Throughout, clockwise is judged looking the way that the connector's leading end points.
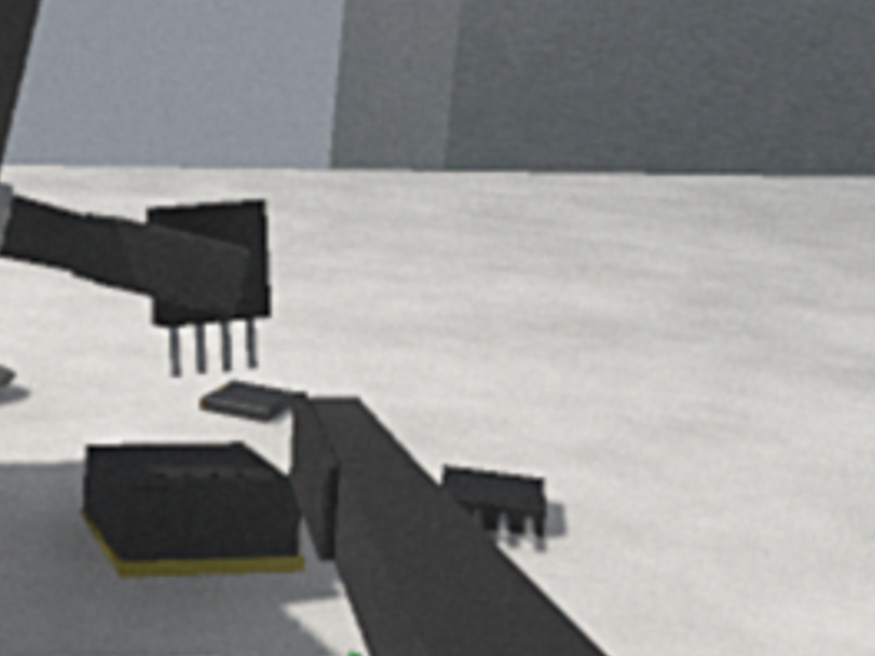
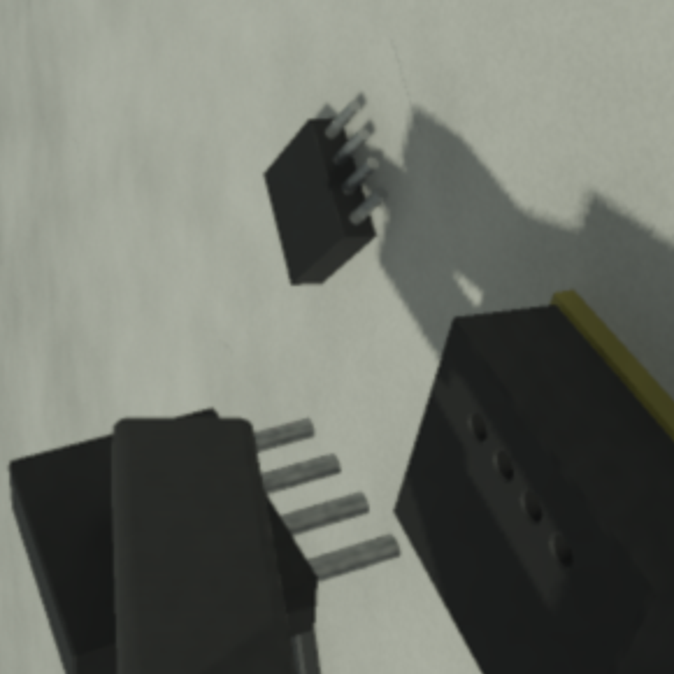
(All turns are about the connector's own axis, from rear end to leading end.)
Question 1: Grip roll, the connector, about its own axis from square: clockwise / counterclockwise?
Counterclockwise
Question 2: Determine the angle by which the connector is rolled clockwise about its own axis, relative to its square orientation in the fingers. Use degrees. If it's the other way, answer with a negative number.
-7
